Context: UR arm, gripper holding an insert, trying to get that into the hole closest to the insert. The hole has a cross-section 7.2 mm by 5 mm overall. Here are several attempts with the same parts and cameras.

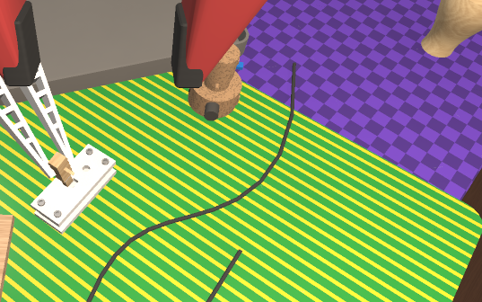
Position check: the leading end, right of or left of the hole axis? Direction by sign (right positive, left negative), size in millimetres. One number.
-3.2
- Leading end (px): [68, 182]

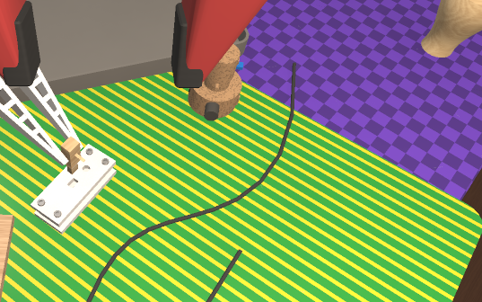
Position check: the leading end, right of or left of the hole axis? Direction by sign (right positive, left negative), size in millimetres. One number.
+2.0
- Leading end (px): [72, 170]
